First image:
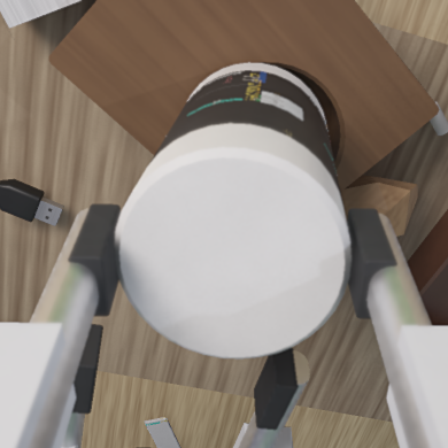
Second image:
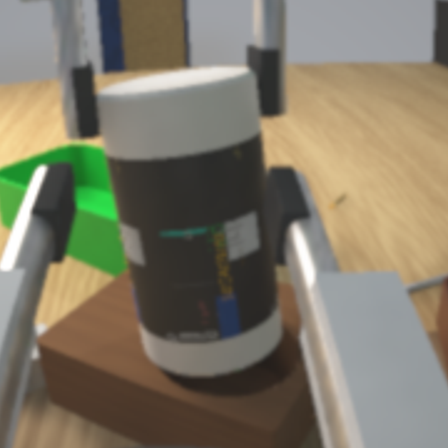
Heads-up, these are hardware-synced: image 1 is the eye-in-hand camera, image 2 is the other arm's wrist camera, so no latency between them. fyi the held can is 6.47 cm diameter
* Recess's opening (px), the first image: [267, 141]
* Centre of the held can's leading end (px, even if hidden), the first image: [253, 138]
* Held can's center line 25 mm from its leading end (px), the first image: [250, 156]
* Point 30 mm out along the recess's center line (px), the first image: [270, 170]
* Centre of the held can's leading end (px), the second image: [213, 337]
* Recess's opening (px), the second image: [228, 347]
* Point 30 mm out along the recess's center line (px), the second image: [227, 293]
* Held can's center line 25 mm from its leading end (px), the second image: [206, 290]
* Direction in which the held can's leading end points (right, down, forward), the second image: [0.14, 0.93, 0.35]
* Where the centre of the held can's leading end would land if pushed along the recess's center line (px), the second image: [213, 345]
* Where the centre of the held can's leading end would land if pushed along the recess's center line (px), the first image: [253, 134]

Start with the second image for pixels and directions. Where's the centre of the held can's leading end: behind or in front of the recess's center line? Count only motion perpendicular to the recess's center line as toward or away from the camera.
Behind

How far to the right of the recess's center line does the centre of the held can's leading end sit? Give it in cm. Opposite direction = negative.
-0.71

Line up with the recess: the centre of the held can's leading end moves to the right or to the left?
Right

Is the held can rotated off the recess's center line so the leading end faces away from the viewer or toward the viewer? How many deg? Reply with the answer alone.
Toward, 4°

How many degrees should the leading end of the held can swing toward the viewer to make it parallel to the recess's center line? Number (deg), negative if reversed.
-4

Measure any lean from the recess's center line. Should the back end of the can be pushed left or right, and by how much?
Right, 5°

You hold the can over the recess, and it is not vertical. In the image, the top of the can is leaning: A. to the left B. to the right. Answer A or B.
A

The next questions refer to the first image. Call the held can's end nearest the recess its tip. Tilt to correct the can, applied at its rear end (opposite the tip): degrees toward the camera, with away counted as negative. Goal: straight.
-6°
